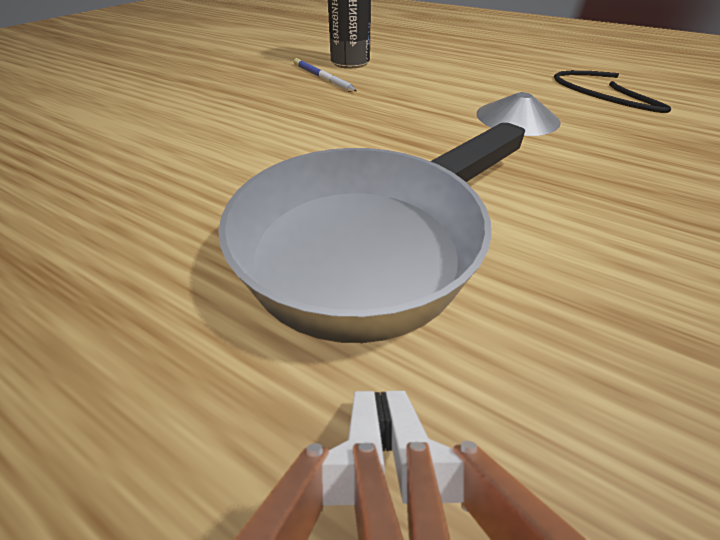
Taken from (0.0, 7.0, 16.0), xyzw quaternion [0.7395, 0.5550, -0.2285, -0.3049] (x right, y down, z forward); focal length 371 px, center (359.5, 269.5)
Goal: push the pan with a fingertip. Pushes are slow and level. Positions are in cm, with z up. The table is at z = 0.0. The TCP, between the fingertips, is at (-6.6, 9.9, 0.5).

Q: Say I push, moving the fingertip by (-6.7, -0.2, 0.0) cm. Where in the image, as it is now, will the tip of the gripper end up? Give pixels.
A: (338, 293)

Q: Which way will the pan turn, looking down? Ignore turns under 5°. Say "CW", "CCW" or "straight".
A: CW

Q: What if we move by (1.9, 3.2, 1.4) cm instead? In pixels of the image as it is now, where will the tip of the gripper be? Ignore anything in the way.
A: (474, 410)

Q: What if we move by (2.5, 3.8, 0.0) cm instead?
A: (488, 436)
